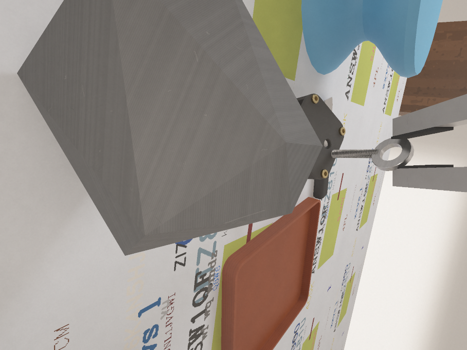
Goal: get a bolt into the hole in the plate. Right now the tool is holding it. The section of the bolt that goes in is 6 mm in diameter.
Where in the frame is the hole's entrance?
(327, 144)
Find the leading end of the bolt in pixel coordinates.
(333, 153)
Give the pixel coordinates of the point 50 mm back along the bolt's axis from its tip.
(406, 153)
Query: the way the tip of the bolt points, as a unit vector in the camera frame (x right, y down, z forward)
[-0.56, -0.05, 0.83]
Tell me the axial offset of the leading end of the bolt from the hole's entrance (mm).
1.2 mm
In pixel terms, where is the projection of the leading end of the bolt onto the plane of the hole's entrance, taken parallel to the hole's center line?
(332, 153)
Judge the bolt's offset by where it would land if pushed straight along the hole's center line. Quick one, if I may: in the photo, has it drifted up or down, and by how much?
Down, 7.1 mm
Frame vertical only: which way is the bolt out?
Toward the bottom
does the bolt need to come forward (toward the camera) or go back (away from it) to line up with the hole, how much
forward, 4.1 mm
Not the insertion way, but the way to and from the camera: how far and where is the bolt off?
4.1 mm too far from the camera
